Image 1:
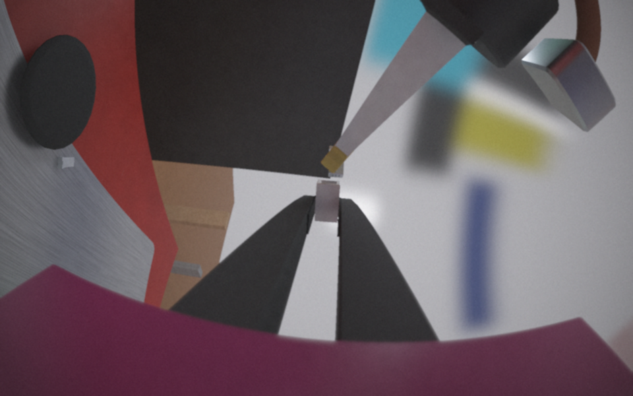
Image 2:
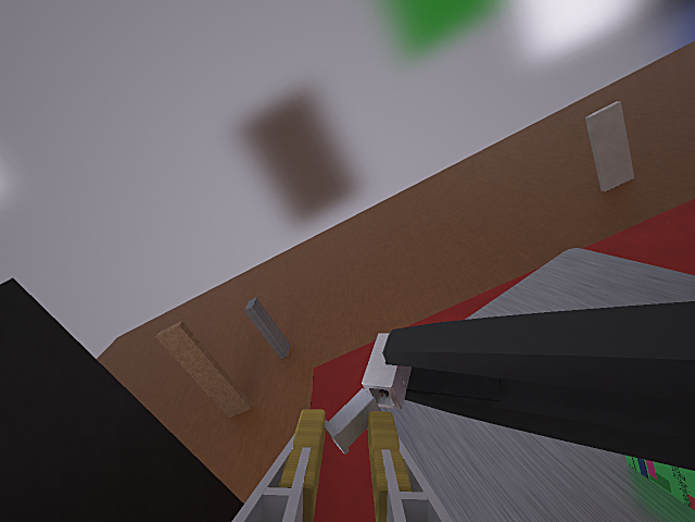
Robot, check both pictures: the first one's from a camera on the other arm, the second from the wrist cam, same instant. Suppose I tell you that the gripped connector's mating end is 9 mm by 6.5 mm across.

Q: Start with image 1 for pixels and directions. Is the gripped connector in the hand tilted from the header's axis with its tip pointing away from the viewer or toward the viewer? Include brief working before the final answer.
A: If it were straight, the gripped connector would be seen about 79° from end-on
It's seen about 110° from end-on
Its back end leans 110 - 79 = 31° away from the viewer, so its tip points toward the viewer
=> toward
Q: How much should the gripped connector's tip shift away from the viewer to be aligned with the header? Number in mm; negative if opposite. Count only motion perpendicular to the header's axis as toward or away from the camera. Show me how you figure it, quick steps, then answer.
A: Image 1: tip at (335, 175), header at (328, 181)
Image 2: tip at (372, 399), header at (381, 397)
Let g be the gap along the axis, d the offset away from image 1's camera, and s the offset to the right in image 1
s ≈ 3.9 mm
In image 1 it looks 3.9 mm out along the axis: 0.98 g + 0.22 d = 3.9
In image 2 it looks -2.7 mm across the axis (right is positive): -0.9 d - 0.43 s = -2.7
Solving: g = 3.7 mm, d = 1.1 mm
=> -1.1
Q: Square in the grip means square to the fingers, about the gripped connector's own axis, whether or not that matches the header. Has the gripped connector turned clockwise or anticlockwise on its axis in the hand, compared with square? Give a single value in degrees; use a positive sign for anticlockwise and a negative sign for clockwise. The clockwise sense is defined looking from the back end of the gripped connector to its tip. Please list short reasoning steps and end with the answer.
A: Across its tip, its midline runs from (328, 175) to (343, 176)
Square in the fingers, that would run from (329, 176) to (342, 174)
So it's rolled about 32° anticlockwise
=> 32
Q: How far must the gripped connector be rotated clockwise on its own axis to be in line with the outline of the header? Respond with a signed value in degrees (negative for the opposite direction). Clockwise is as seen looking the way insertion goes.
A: 2
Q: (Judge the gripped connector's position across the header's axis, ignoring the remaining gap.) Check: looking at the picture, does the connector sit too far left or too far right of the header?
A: Too far right
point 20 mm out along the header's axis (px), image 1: (331, 148)
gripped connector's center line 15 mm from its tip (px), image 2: (340, 432)
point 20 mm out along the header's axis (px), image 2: (365, 453)
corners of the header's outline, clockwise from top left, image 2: (368, 387), (387, 390), (394, 406), (376, 403)
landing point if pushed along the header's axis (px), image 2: (375, 390)
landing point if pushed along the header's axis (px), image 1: (335, 181)
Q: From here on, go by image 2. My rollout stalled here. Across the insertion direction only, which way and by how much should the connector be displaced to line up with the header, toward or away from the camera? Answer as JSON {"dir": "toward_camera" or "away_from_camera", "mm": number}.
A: {"dir": "away_from_camera", "mm": 3.0}
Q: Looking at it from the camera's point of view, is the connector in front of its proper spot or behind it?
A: front
